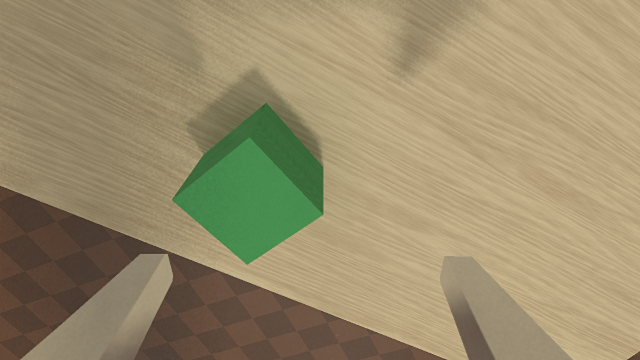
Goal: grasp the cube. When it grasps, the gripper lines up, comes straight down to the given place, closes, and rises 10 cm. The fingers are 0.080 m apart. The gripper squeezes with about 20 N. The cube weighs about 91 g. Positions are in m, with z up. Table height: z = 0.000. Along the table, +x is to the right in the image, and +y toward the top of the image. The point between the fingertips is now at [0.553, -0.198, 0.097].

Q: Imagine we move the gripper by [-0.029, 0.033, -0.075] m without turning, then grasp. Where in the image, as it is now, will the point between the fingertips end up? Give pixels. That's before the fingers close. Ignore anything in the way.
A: [244, 88]

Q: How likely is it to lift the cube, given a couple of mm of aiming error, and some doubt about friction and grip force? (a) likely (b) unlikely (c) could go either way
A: b

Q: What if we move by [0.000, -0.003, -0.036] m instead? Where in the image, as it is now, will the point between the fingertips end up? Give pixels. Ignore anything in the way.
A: [310, 209]

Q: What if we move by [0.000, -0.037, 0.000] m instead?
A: [307, 349]
